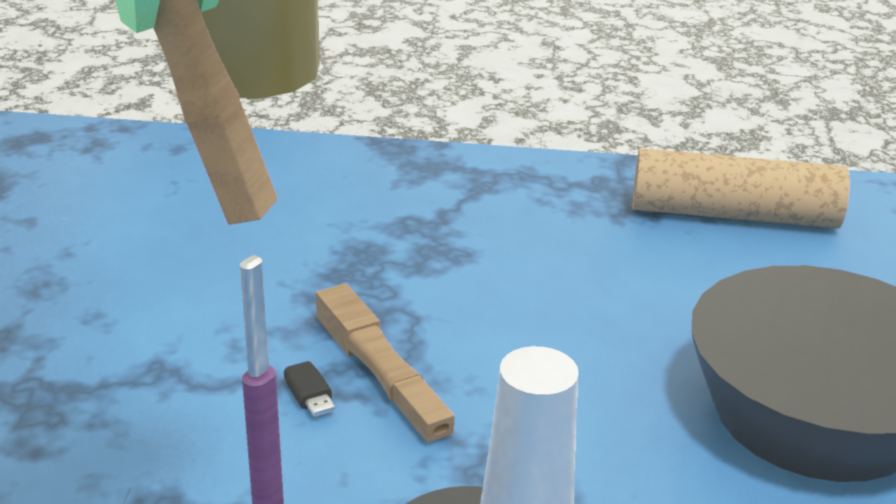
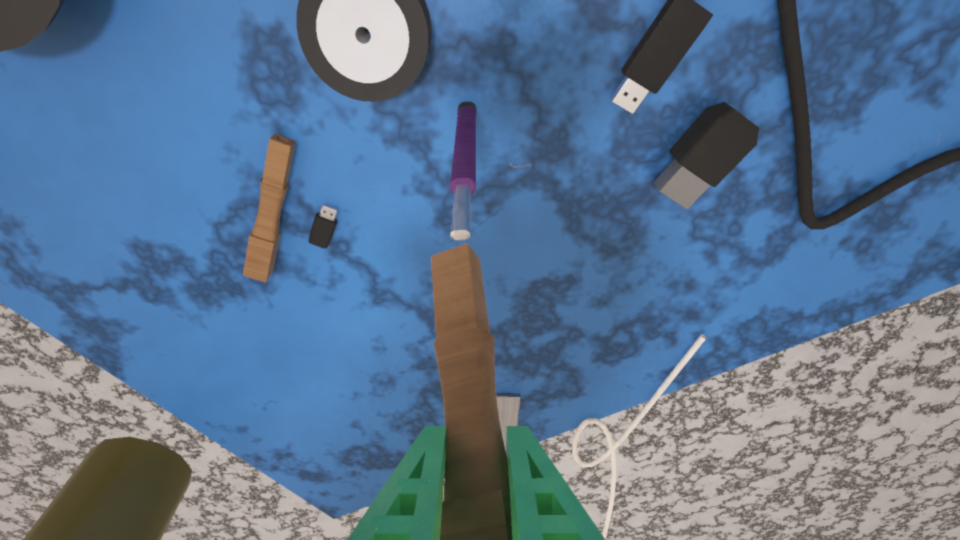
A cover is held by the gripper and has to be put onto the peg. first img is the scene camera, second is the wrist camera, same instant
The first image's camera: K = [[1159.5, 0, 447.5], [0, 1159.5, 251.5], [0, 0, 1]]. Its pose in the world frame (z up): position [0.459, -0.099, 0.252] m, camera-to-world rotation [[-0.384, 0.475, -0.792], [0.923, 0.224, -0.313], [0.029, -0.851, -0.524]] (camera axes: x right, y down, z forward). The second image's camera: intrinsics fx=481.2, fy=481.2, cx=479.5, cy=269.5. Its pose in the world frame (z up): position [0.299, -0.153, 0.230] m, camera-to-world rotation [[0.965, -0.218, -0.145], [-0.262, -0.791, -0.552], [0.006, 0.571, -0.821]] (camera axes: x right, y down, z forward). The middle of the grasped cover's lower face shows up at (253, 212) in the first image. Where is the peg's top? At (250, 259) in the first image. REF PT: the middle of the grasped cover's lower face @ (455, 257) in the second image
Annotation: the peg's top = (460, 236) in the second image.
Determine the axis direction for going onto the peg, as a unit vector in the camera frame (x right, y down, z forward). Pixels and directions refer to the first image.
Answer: [-0.03, 0.85, 0.52]
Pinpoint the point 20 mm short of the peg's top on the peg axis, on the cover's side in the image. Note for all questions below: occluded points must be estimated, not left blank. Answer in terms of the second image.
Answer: (457, 280)
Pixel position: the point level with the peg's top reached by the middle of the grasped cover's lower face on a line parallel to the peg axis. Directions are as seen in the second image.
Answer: (457, 233)
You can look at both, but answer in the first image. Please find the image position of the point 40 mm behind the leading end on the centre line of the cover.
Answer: (182, 33)
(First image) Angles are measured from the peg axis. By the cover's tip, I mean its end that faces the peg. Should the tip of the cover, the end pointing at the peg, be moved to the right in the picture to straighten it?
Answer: No
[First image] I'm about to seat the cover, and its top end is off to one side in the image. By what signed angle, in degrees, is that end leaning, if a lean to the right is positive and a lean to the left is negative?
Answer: -16.6°
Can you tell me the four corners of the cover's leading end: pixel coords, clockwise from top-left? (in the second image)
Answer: (429, 255), (467, 241), (480, 259), (444, 272)
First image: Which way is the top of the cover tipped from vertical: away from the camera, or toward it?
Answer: away
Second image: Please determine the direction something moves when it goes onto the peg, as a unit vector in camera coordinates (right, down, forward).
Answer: [-0.01, -0.57, 0.82]
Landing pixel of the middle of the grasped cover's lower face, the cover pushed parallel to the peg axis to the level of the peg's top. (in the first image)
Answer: (256, 260)
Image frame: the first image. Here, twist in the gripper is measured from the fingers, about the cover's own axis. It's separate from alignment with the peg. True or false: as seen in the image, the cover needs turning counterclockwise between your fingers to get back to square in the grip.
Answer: False
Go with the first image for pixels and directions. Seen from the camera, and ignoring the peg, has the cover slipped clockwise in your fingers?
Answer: No
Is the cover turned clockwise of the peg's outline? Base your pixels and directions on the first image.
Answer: No.
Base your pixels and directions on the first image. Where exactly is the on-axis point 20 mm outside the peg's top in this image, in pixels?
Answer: (244, 178)
